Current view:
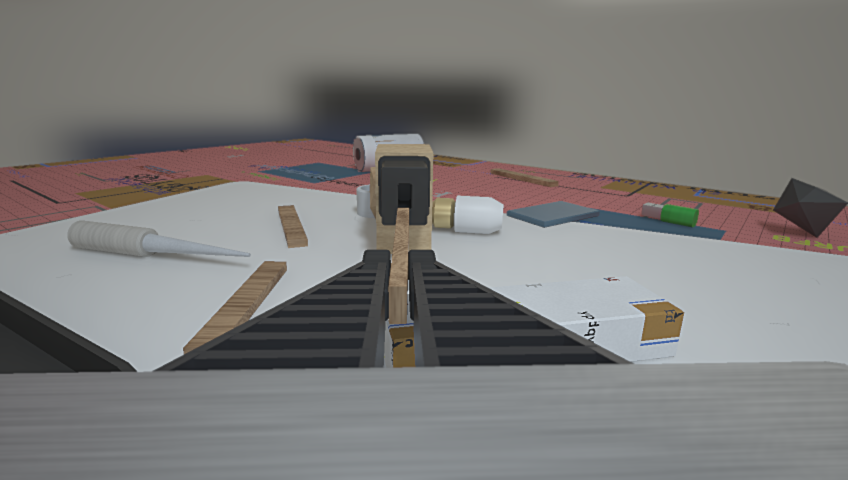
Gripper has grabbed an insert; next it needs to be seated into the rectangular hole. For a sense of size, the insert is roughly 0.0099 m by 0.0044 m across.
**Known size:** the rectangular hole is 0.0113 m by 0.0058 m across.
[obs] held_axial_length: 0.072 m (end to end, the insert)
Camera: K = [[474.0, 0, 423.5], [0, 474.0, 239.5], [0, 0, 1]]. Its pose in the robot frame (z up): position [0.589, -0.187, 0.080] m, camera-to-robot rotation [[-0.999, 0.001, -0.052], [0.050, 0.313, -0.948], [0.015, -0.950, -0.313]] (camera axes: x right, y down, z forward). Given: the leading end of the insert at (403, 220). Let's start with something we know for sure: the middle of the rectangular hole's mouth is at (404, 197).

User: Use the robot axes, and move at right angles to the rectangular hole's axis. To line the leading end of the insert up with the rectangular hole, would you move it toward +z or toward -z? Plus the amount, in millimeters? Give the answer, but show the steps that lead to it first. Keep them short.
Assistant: Move to the right ≈ 0.9 mm, along [-1.00, 0.00, 0.01]
Move toward the bottom of the picture ≈ -3.5 mm, along [-0.01, 0.00, -1.00]
z: 0.9 × 0.01 + -3.5 × -1.0 = 3.5 mm
=> 3.5 mm +z
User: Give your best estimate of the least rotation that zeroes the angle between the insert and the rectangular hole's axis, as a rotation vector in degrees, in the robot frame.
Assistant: [0, 0, 2]
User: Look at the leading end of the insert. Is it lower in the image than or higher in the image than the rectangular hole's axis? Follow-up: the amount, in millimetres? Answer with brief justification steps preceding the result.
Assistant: Leading end at (403, 220), rectangular hole at (404, 197)
Gap along the axis ≈ 24.8 mm
Pushed straight in, it lands at (402, 204)
Its miss has a component of 7.8 px toward the bottom of the picture
Scale that way ≈ 2.26 px/mm
Offset = 7.8 / 2.26 = 3.5 mm
=> 3.5 mm lower
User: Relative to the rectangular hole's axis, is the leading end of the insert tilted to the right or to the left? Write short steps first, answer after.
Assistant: Leading end at (403, 220)
50 mm back along its center line: (400, 270)
If it were straight, that would be at (404, 269)
The difference has a component of 4.7 px to the left
At about 3.55 px/mm, that's 4.7 / 3.55 = 1.3 mm
Its rear end leans asin(1.3 / 50) = 1° that way, so its leading end points to the right
=> Right
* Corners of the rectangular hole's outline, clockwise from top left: (397, 184), (411, 184), (411, 209), (397, 209)
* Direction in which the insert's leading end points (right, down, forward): [-0.02, -0.32, 0.95]
